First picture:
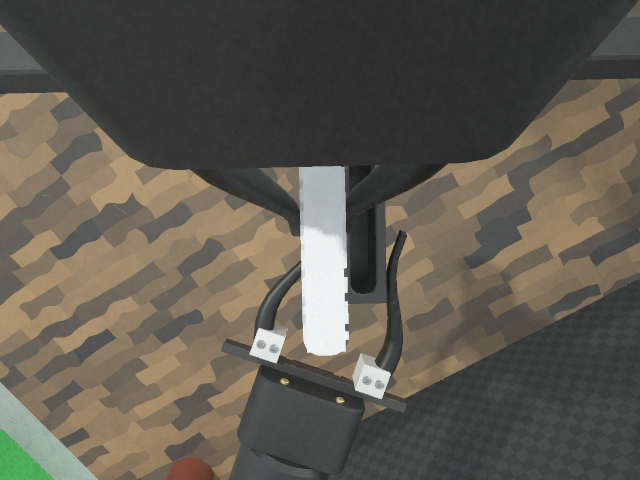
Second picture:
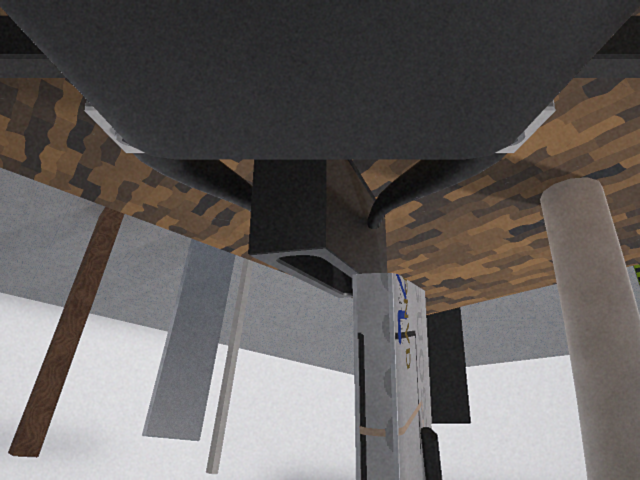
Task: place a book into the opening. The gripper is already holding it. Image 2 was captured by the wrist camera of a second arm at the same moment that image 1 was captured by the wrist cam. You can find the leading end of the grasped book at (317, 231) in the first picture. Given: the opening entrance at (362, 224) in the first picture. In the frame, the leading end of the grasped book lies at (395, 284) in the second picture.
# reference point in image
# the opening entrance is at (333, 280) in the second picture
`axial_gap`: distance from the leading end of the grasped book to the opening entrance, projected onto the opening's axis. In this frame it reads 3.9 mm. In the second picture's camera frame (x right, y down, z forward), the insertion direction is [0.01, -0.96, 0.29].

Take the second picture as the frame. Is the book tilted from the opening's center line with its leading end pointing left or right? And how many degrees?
0.0°

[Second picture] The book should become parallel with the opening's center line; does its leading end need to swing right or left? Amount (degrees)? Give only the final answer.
0.0°

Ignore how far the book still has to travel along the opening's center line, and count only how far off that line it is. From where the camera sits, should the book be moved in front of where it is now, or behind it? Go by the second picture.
behind

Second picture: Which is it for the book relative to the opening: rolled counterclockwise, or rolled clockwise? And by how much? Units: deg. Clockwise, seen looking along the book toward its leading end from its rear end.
0.0°

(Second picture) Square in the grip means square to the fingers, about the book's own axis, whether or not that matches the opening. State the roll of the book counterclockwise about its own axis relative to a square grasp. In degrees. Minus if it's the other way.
0.1

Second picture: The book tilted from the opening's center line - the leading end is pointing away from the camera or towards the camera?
towards

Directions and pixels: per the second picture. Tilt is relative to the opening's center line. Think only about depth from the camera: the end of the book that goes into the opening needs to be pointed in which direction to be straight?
Away from the camera
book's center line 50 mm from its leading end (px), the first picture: (319, 228)
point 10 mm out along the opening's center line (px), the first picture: (364, 225)
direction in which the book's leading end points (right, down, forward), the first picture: [-0.02, 0.00, 1.00]
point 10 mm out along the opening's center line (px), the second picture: (333, 305)
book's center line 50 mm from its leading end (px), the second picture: (401, 432)
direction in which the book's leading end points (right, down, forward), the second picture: [0.00, -0.98, 0.20]
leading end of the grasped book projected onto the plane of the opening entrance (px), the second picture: (395, 274)
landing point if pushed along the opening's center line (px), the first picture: (317, 230)

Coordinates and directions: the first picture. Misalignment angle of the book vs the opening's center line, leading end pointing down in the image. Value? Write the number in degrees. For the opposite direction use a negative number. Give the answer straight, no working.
5.4
